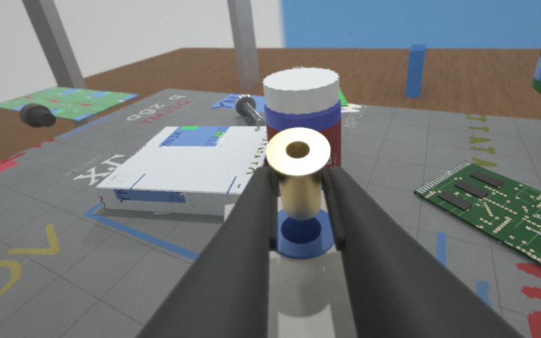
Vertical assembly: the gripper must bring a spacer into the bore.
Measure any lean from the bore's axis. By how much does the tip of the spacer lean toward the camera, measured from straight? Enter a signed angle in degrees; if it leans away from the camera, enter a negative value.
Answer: -16.5°
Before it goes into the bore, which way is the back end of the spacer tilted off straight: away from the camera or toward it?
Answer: The back end is tilted 16.5° toward the camera.
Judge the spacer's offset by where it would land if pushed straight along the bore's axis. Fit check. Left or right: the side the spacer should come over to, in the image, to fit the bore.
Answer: Left
